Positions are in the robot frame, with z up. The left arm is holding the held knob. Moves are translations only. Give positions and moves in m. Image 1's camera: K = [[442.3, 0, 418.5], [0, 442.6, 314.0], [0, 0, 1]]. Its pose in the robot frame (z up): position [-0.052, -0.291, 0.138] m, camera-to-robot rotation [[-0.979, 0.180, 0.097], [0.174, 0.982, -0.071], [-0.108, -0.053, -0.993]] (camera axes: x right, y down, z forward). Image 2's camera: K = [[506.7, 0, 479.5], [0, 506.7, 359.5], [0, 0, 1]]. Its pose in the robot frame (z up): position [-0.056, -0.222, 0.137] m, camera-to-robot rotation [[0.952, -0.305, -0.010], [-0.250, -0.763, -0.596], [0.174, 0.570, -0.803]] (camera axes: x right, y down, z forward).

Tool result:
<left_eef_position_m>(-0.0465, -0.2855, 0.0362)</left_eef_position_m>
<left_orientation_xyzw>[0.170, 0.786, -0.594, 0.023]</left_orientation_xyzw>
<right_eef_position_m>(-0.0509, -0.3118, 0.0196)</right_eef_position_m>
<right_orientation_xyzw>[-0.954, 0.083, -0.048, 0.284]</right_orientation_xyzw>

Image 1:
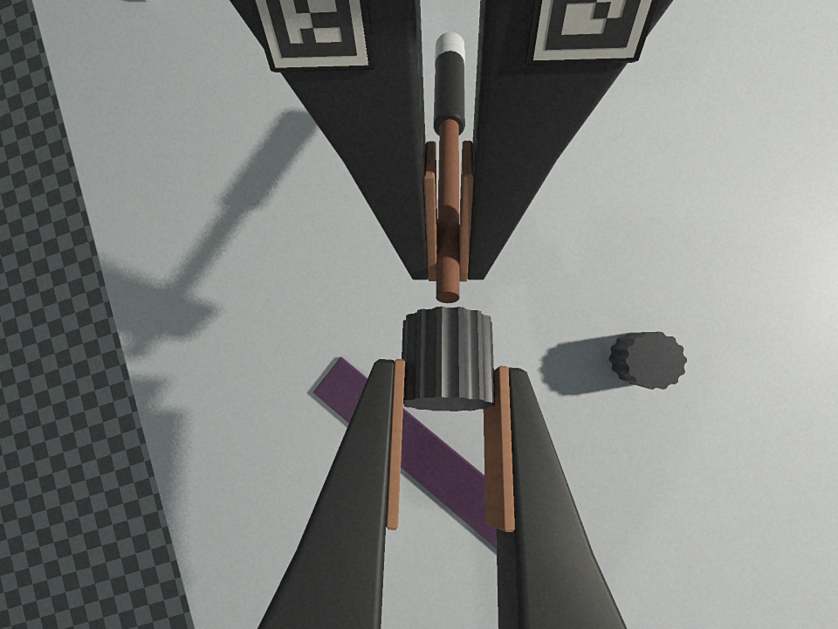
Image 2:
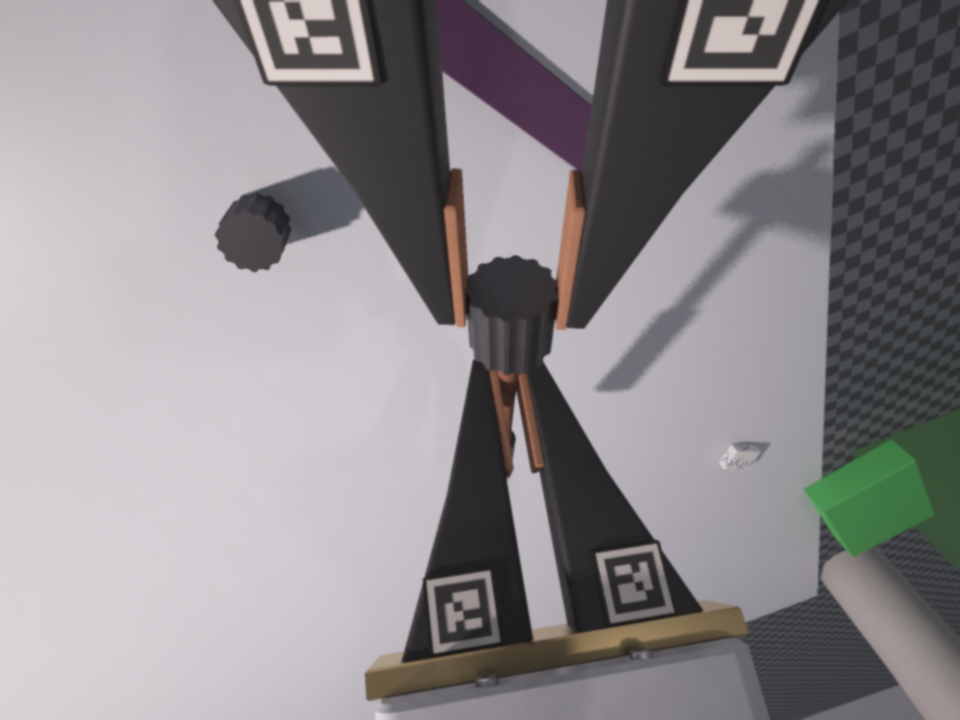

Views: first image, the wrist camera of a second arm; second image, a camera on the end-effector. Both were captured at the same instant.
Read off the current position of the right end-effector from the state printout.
(-0.0509, -0.3118, 0.0196)
